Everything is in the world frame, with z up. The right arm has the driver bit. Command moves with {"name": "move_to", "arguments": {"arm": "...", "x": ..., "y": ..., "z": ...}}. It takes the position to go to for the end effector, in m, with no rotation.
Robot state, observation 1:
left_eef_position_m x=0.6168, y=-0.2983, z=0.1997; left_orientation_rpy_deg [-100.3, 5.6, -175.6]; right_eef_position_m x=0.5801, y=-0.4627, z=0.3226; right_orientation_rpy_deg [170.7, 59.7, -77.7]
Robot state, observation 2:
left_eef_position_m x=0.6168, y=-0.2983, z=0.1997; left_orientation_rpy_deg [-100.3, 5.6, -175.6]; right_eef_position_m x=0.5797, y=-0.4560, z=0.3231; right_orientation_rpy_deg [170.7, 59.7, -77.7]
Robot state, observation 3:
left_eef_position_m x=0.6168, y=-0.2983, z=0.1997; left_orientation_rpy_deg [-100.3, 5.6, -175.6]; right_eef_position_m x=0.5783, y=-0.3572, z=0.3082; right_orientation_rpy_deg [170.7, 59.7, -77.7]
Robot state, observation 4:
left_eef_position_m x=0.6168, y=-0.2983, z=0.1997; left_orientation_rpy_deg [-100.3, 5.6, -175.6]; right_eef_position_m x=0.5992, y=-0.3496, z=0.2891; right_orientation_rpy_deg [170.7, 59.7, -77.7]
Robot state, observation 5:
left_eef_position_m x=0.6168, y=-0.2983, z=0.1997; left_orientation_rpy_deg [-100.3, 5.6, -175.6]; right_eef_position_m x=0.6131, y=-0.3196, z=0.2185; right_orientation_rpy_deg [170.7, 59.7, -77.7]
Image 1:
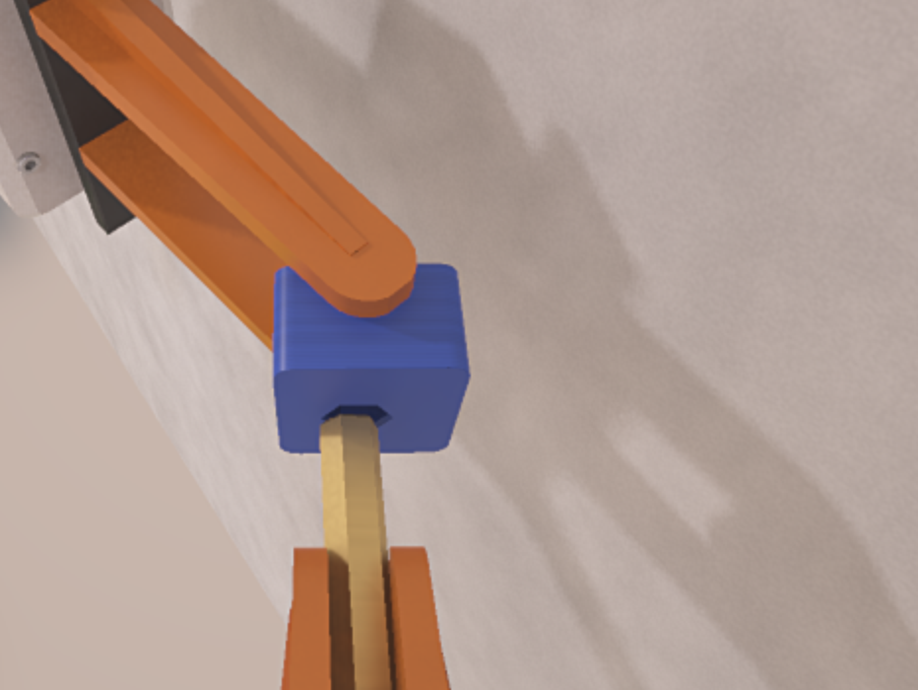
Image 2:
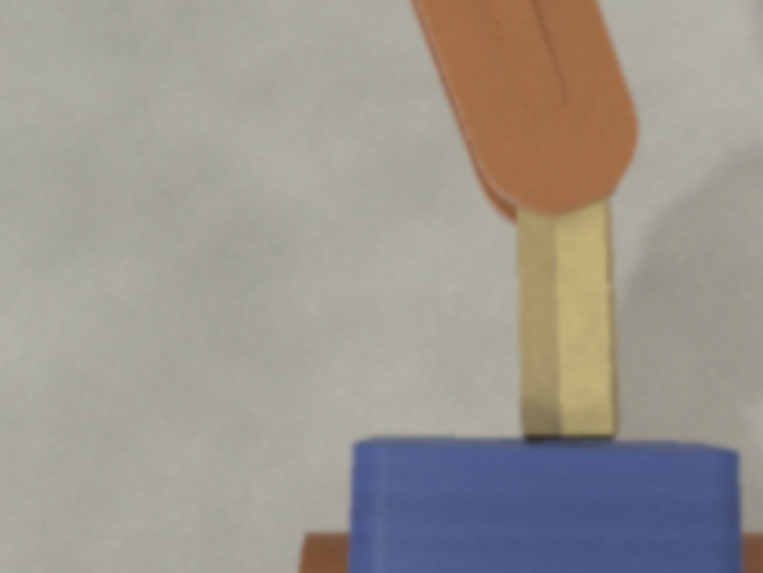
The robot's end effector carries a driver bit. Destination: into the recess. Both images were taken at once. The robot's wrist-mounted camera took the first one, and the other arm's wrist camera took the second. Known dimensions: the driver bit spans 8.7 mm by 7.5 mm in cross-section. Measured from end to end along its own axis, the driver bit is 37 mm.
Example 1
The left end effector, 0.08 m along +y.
{"name": "move_to", "arguments": {"arm": "left", "x": 0.6168, "y": -0.2183, "z": 0.1997}}
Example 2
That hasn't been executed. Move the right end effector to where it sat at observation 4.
{"name": "move_to", "arguments": {"arm": "right", "x": 0.5992, "y": -0.3496, "z": 0.2891}}
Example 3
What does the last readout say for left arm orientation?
[-100.3, 5.6, -175.6]
